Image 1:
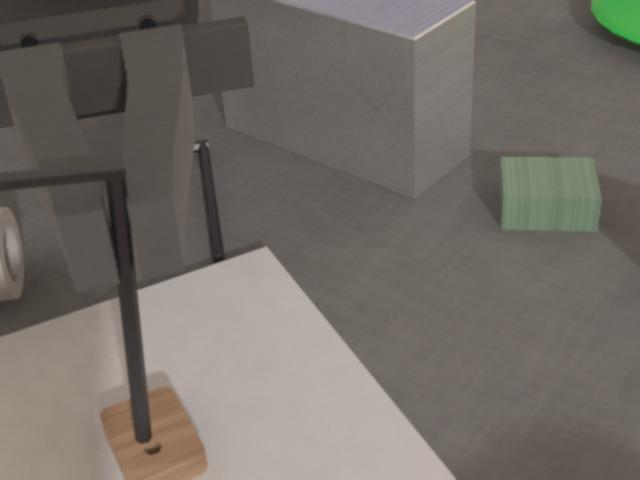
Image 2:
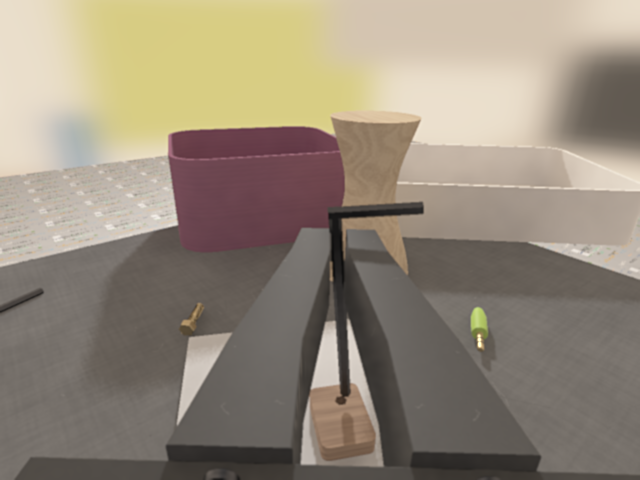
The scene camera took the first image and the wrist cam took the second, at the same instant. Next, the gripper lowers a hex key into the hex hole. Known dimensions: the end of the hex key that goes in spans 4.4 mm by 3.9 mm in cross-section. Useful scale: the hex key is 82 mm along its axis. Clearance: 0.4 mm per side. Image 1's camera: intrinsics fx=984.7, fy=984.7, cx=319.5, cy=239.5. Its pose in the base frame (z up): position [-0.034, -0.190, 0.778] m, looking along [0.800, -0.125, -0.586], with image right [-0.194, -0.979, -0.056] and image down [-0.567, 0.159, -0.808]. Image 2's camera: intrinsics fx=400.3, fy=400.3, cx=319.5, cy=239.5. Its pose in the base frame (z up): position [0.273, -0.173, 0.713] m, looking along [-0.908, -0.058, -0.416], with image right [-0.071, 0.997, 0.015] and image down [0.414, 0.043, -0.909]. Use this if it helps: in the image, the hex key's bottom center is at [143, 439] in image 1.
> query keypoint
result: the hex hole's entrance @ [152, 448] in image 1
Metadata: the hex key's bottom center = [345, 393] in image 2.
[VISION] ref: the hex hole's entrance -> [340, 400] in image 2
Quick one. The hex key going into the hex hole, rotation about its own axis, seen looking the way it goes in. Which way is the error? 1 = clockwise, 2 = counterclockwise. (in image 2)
1
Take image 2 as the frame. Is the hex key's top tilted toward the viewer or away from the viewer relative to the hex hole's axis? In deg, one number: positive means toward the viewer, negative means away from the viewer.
2
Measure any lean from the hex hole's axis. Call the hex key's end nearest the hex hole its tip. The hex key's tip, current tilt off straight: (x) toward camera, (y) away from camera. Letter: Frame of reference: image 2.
y
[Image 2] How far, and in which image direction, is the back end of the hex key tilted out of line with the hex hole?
5° to the left
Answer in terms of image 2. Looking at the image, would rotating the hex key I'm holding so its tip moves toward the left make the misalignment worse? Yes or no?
No
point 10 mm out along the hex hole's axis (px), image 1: [146, 421]
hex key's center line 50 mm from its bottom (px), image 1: [126, 282]
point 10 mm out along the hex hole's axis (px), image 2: [341, 382]
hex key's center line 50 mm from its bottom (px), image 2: [339, 291]
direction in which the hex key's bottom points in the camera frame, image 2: [0.07, 0.90, 0.44]
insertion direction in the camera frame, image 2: [-0.02, 0.91, 0.42]
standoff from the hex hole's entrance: 0.004 m
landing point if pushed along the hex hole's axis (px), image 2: [345, 400]
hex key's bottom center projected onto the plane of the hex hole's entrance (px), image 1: [146, 449]
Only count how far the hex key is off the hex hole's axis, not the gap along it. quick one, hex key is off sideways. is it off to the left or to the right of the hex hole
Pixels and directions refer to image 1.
to the left
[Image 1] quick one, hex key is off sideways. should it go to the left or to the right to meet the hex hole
to the right
